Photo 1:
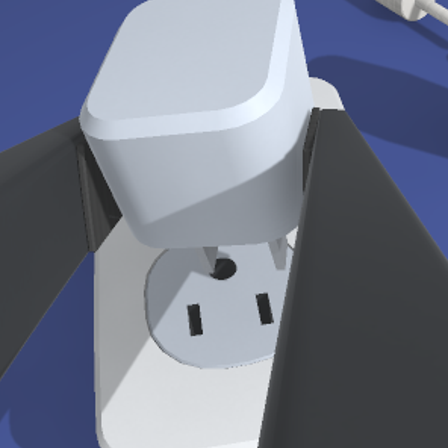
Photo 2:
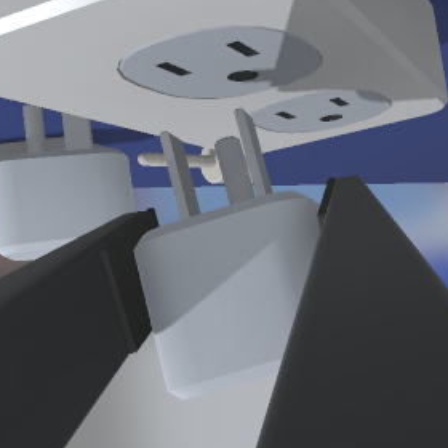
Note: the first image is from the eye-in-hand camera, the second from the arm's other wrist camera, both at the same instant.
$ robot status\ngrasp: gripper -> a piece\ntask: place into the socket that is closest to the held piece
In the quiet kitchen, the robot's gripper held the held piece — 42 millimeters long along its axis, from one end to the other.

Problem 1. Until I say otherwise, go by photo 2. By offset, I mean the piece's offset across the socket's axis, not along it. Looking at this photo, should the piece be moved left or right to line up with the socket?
It should be moved right.
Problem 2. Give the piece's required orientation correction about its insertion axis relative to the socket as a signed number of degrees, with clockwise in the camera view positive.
-14.6°
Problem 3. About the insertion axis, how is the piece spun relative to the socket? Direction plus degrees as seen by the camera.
CW 14.6°
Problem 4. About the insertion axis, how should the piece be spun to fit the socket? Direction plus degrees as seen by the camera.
CCW 14.6°
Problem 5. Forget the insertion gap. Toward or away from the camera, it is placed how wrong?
Too far away from the camera
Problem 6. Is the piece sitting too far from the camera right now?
Yes
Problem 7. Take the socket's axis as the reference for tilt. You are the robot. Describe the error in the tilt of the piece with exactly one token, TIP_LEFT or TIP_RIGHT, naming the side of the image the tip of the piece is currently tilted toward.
TIP_LEFT
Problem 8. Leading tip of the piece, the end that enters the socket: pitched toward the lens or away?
Away
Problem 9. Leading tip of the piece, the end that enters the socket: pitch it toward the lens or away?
Toward the lens
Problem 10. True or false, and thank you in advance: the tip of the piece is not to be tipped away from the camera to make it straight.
True
